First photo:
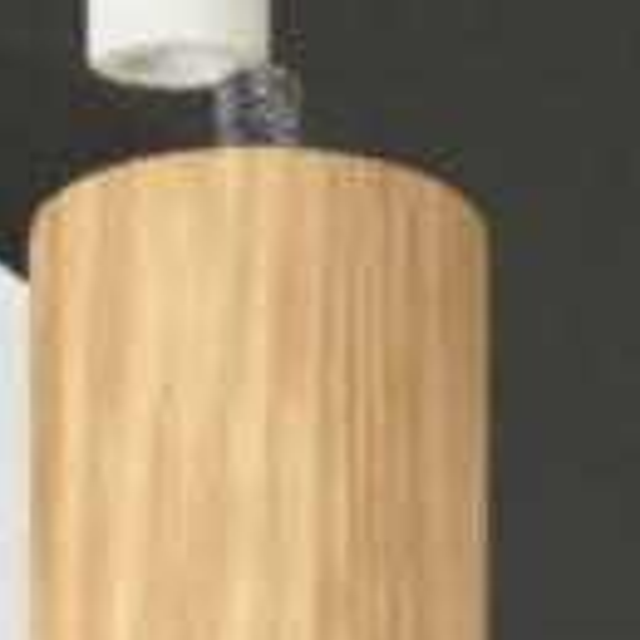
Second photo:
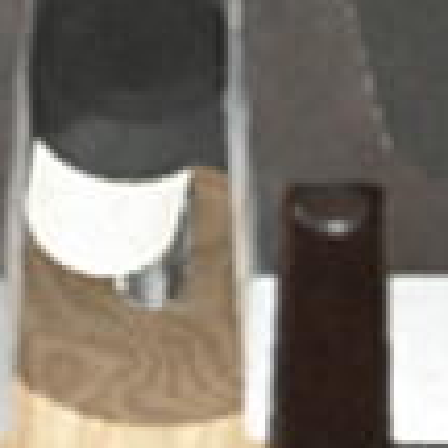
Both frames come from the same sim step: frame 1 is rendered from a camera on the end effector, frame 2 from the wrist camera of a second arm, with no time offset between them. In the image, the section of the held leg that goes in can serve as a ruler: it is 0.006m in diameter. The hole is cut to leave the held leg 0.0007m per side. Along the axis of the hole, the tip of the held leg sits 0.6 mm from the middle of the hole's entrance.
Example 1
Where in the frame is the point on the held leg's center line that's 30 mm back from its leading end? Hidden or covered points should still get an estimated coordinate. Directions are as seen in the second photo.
(136, 423)
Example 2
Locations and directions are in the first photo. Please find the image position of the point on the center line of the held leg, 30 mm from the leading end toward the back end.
(257, 495)
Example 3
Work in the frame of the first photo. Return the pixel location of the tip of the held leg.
(258, 82)
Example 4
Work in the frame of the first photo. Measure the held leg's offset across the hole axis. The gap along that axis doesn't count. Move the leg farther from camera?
No
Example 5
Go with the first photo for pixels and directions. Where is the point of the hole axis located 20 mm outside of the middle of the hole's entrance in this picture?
(177, 354)
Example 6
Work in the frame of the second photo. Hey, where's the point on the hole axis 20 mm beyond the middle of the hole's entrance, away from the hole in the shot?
(77, 342)
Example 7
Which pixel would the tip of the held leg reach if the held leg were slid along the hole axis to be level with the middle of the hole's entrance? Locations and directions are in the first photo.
(259, 72)
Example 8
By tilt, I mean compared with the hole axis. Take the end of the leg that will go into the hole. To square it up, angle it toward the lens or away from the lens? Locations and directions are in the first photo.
Toward the lens
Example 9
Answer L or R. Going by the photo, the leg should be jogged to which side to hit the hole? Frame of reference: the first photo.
L
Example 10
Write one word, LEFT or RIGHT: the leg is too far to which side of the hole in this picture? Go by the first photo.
RIGHT
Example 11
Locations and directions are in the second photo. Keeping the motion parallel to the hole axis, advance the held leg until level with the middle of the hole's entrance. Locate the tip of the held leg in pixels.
(159, 181)
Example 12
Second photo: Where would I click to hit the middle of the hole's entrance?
(102, 212)
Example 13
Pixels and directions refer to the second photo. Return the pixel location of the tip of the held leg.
(158, 186)
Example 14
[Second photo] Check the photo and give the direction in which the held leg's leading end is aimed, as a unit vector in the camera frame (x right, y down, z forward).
[0.06, -0.77, -0.63]
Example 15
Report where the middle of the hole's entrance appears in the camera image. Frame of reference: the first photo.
(177, 65)
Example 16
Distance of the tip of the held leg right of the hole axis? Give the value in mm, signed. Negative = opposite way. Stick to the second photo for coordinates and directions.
+4.1
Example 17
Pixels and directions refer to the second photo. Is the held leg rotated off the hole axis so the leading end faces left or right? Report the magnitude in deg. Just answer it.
left, 4.8°
